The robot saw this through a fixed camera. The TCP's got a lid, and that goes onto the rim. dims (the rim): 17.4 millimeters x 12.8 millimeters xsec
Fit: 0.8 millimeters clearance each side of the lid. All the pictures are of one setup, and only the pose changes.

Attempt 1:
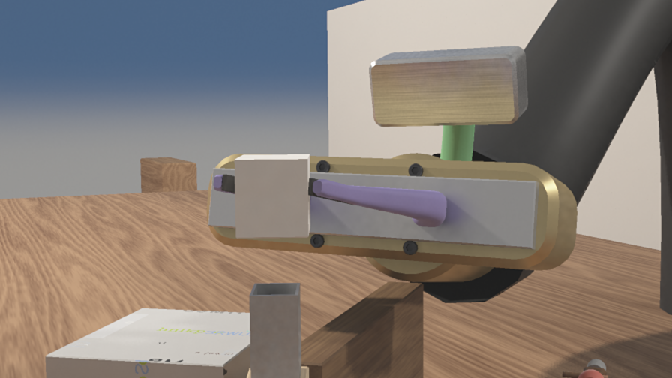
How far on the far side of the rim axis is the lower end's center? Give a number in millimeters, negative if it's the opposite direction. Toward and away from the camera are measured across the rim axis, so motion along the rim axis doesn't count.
0.0
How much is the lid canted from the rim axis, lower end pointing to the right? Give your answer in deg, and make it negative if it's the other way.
0
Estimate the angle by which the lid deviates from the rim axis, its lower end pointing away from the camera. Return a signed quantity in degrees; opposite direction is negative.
0
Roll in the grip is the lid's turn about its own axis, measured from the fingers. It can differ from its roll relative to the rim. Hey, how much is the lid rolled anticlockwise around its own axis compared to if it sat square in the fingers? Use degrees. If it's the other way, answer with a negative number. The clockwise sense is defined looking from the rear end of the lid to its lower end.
23
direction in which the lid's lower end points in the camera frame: [0.01, 1.00, 0.09]

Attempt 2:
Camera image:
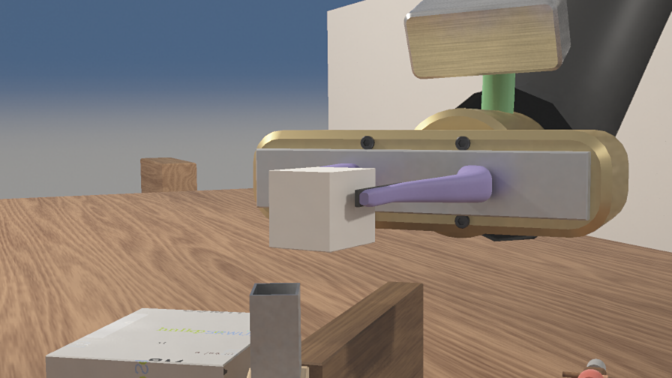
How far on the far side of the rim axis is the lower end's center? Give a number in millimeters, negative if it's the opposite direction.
-3.3
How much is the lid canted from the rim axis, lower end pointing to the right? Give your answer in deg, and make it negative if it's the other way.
-1
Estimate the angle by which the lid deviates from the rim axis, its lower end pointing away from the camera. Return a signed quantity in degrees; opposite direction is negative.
-1
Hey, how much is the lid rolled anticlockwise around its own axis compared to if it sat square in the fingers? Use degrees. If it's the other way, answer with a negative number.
-8
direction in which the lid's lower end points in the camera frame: [0.00, 1.00, 0.07]

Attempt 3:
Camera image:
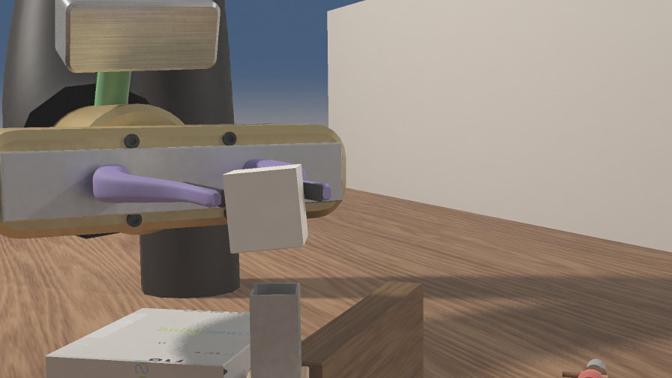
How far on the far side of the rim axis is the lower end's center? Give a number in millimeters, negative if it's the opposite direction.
-2.7
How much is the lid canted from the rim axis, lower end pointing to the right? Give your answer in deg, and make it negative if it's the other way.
5
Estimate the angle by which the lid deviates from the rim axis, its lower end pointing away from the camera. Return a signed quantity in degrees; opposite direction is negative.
-1
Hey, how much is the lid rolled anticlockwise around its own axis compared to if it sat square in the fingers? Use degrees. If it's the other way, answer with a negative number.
-29
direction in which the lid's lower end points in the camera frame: [0.09, 0.99, 0.07]
